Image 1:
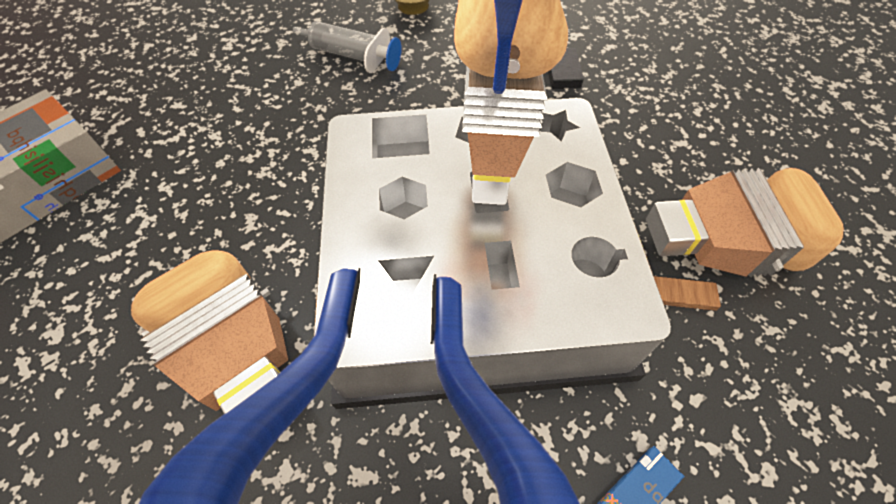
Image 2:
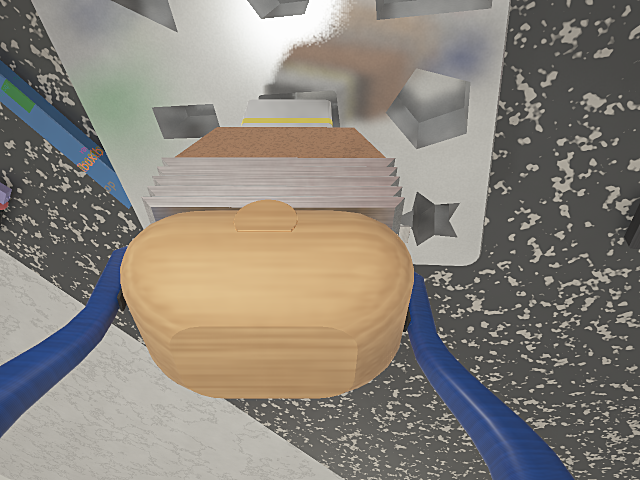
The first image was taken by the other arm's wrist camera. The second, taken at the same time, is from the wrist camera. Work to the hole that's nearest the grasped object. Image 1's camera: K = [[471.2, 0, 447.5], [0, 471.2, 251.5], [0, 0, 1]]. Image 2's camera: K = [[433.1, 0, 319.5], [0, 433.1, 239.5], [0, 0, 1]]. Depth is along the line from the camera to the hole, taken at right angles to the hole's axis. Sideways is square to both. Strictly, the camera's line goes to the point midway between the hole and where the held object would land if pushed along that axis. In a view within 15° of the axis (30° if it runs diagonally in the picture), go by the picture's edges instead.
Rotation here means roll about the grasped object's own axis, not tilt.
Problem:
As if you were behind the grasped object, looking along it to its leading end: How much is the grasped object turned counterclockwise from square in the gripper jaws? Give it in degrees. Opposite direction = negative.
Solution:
+7

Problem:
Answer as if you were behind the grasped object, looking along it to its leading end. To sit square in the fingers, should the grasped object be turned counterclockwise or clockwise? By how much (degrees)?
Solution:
clockwise, 7°
